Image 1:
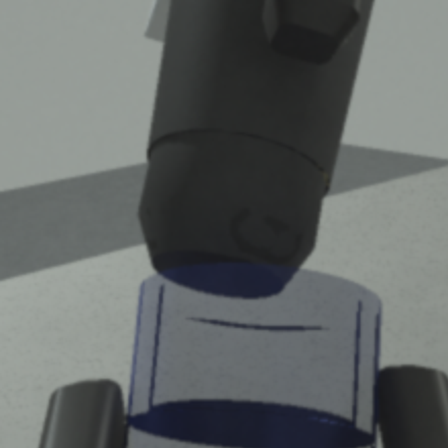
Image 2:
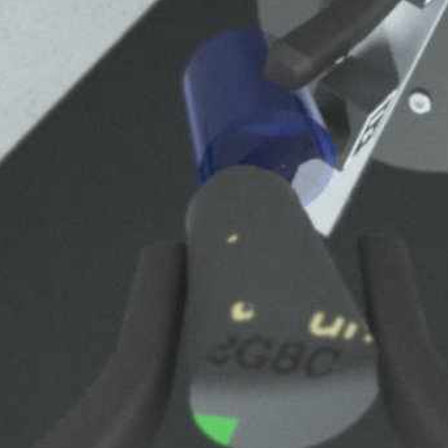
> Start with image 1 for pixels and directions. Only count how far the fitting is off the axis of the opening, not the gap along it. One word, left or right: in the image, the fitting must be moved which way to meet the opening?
right
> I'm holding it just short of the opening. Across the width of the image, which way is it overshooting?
To the left.
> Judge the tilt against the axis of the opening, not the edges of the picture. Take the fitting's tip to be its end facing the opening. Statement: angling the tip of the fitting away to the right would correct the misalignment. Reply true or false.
true
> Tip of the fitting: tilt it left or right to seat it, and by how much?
Right by 6°
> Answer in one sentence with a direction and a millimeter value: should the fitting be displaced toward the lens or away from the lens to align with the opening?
It should be displaced 4 mm toward the lens.
